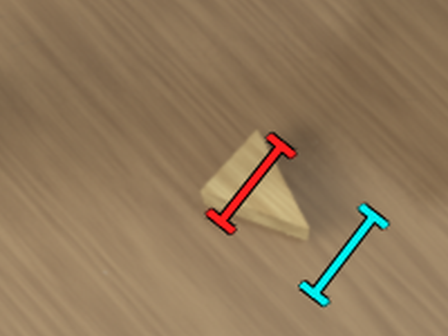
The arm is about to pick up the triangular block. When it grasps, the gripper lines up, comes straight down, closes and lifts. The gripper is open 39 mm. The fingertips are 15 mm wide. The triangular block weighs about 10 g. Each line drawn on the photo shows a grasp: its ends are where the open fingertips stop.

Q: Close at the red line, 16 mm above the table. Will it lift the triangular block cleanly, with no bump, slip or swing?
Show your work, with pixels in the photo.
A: Open fingertips: [220, 221] and [281, 145]
Way in: clear.
The fingers overlap it by 8 mm from their tips.
Width at the pads: 29 mm
Once gripped, the pads press on it about 20° from head-on.
Weight: about 10 g
Center of mass: [256, 189], 3 mm horizontally from the middle of where it's gripped
The pads can hold that.
Answer: Yes.
